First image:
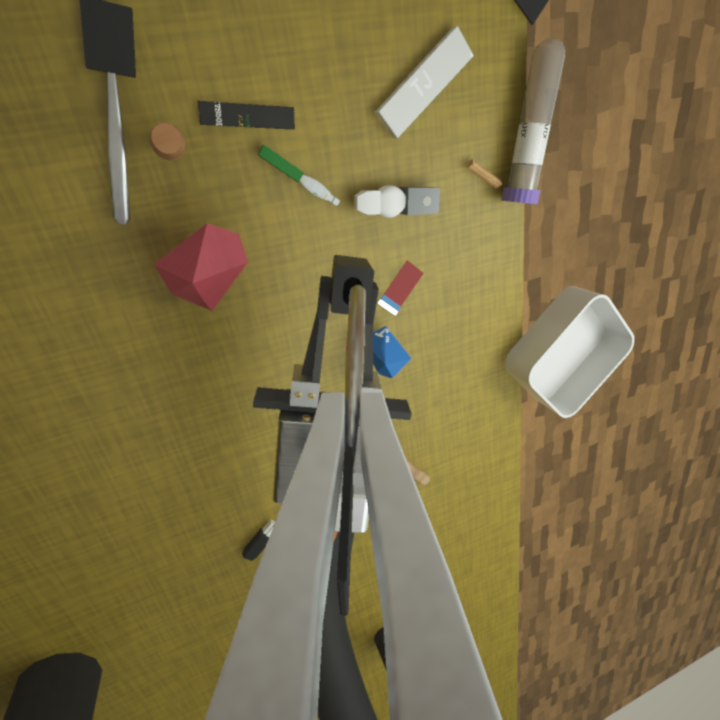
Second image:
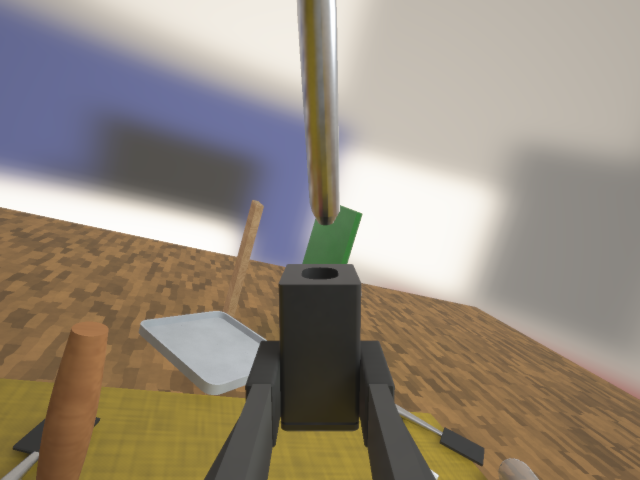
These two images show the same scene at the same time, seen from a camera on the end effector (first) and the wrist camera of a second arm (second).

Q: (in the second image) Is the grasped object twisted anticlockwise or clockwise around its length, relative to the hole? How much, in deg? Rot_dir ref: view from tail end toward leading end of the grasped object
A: anticlockwise, 8°
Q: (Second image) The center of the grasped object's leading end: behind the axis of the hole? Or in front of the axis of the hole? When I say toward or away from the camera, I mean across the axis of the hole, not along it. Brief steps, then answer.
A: The second image: leading end at [324, 218], hole at [319, 272]
The first image: leading end at [358, 291], hole at [352, 291]
Let g be the gap along the axis, d the offset away from the second image's camera, and s the offset to the right in the second image
s ≈ 1.4 mm
In the second image it looks 15.1 mm out along the axis: 0.97 g + 0.22 d = 15.1
In the first image it looks 0.8 mm out along the axis: 0.22 g - 0.89 d + 0.4 s = 0.8
Solving: g = 14.8 mm, d = 3.4 mm
Answer: behind
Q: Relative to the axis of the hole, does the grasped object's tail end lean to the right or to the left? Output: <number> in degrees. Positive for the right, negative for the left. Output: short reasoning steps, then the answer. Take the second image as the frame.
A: Leading end at [324, 218]
30 mm back along its center line: [320, 107]
If it were straight, that would be at [325, 106]
The difference has a component of 4.8 px to the left
At about 3.98 px/mm, that's 4.8 / 3.98 = 1.2 mm
Its tail end leans asin(1.2 / 30) = 2° that way, so its leading end points to the right
Answer: -2
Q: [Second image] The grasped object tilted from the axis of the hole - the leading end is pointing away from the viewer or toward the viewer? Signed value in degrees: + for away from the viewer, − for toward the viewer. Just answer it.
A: 25
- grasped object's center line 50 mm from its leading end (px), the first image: [354, 365]
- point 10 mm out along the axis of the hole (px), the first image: [353, 295]
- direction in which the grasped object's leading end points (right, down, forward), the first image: [0.03, -0.72, 0.69]
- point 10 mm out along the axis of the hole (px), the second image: [319, 236]
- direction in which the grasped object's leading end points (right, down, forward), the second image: [0.04, 0.84, 0.55]
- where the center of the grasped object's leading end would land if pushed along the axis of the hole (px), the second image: [324, 270]
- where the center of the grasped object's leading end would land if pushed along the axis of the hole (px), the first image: [355, 285]
